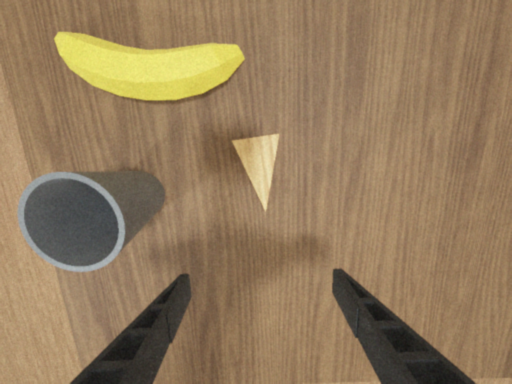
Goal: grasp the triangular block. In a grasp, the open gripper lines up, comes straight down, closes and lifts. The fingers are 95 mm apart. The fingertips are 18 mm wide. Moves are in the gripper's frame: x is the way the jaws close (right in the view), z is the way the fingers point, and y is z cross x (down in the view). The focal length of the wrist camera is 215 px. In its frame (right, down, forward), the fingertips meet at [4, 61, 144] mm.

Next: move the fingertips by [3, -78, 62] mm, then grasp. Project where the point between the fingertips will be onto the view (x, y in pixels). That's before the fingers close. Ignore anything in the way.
[260, 159]

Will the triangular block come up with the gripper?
Yes.

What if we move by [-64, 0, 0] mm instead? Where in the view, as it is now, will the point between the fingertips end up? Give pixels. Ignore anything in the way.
[166, 286]

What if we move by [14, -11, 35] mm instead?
[277, 243]
